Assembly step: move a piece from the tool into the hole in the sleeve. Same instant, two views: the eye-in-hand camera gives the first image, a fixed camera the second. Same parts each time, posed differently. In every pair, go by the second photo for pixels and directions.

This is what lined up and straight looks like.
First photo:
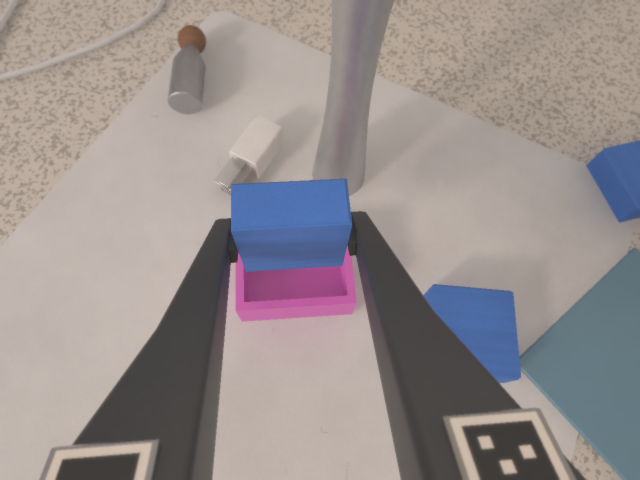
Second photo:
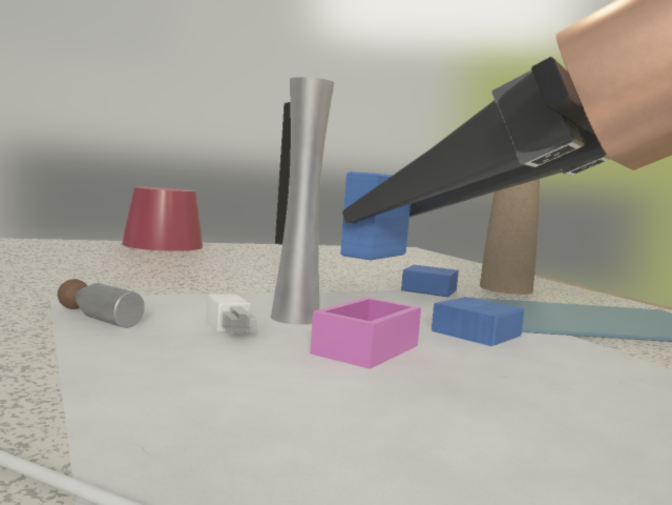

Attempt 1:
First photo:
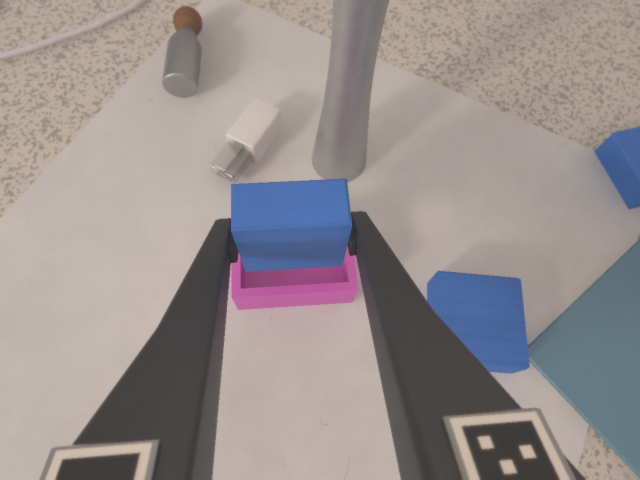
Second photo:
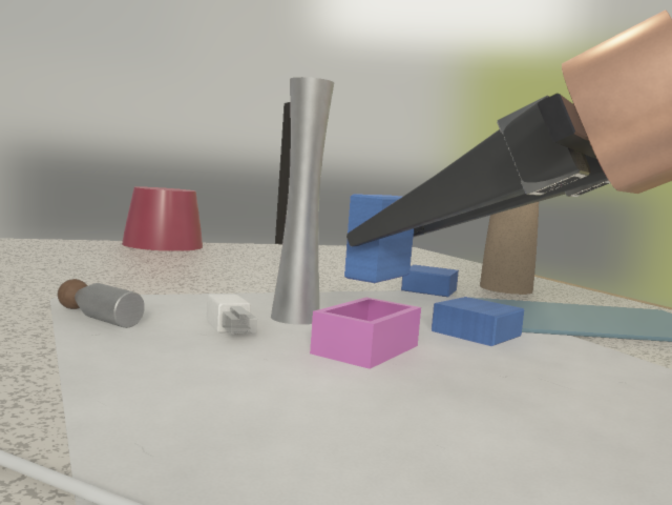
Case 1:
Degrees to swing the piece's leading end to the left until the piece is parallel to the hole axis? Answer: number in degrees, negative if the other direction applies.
0
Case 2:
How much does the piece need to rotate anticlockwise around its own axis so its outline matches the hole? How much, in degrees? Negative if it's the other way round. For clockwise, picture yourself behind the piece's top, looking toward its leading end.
0
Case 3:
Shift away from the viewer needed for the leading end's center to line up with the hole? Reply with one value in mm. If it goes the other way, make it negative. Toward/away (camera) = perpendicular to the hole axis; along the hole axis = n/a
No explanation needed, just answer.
+1.1
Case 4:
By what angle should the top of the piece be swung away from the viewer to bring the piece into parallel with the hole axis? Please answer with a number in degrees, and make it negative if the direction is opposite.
0

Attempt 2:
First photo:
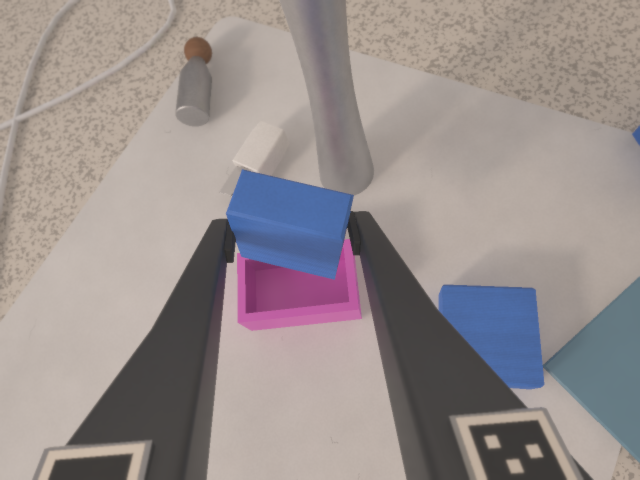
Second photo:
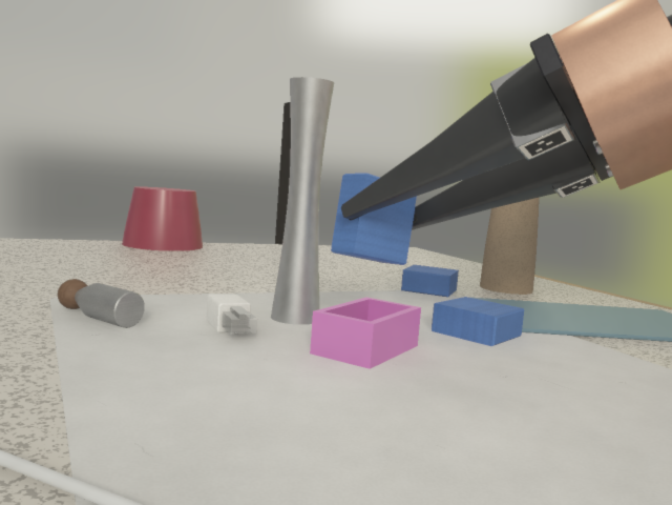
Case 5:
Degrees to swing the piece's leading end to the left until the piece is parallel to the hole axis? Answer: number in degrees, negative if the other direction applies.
-4
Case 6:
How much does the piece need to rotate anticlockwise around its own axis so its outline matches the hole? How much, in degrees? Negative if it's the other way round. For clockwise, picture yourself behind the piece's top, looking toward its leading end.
+18
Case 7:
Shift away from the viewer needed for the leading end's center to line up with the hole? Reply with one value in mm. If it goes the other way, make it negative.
-5.5
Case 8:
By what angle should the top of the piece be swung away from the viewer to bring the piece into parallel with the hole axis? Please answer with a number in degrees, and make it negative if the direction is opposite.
-10

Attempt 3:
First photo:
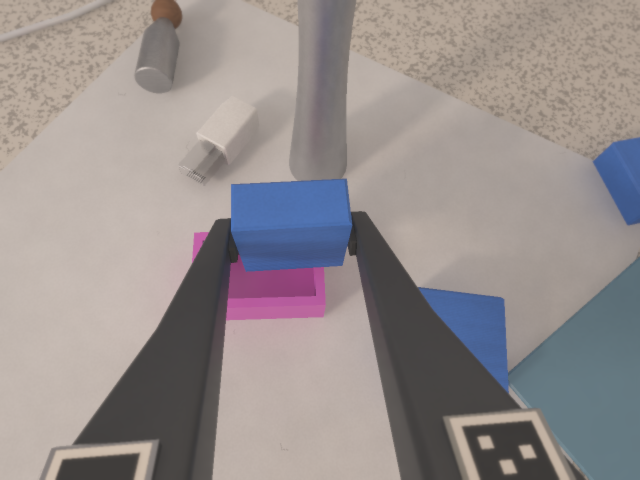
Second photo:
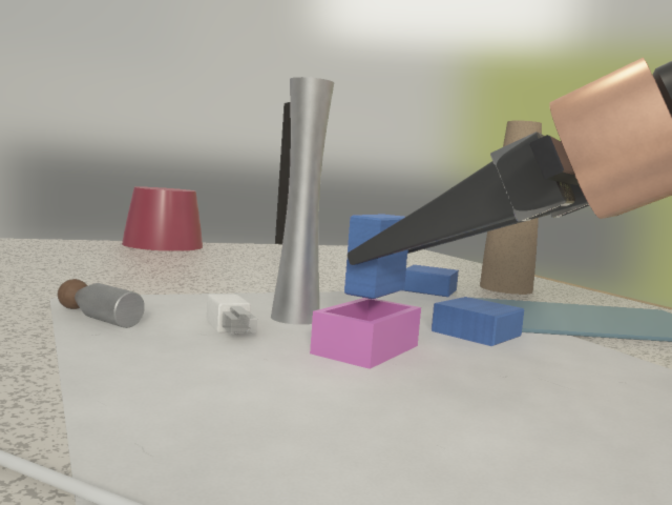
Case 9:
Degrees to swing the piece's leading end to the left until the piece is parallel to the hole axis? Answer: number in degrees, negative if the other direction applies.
0
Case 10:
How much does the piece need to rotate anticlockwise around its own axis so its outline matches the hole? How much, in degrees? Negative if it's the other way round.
-2
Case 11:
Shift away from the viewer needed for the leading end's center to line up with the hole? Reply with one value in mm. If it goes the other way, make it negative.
-13.1
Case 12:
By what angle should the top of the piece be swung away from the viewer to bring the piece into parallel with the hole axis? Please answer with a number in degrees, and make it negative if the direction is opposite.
0

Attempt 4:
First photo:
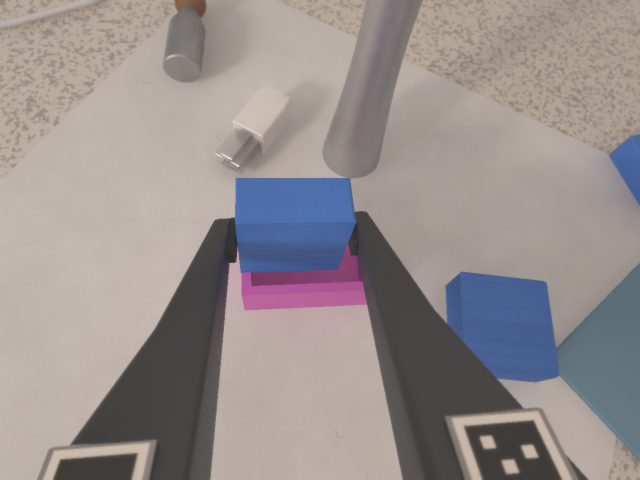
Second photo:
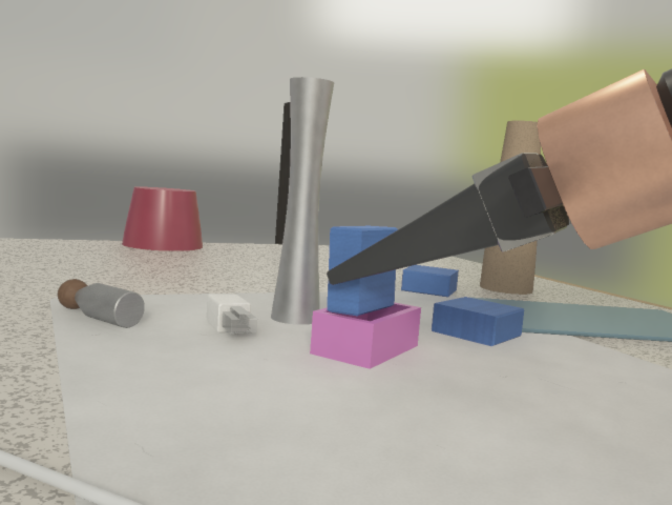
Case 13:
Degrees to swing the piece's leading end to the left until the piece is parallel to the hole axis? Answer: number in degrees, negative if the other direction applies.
+2
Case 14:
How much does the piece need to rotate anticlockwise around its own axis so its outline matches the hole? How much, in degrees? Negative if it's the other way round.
0
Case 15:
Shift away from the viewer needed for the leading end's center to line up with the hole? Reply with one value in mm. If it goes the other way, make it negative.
+6.1
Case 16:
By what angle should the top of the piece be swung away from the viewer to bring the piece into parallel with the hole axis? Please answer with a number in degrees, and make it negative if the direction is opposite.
-2

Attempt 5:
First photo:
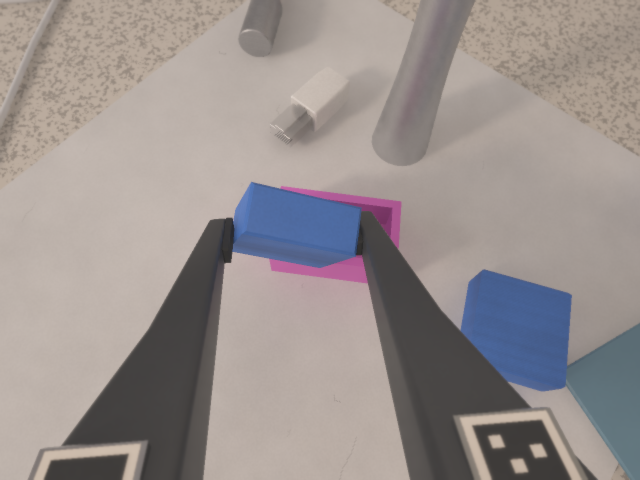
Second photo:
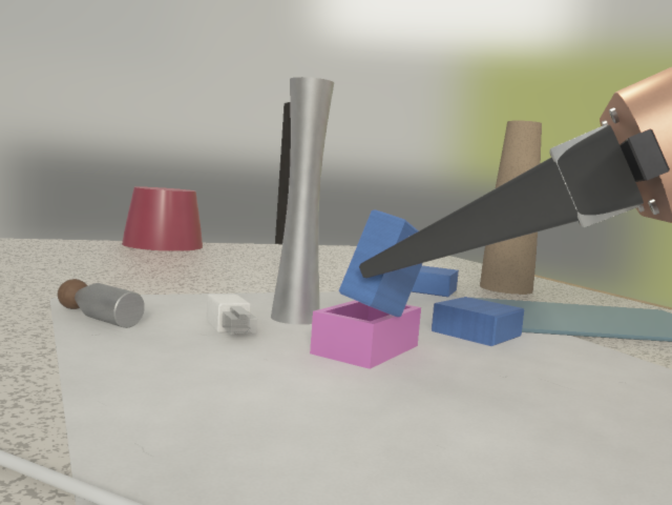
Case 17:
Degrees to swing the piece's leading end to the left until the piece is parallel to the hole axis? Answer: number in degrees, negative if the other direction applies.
-17
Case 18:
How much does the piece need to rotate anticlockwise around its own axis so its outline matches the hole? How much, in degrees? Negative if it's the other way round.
-1
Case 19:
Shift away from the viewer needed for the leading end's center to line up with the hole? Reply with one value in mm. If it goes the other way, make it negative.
+22.4
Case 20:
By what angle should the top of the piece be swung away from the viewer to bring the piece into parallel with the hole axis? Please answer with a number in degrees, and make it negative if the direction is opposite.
-11
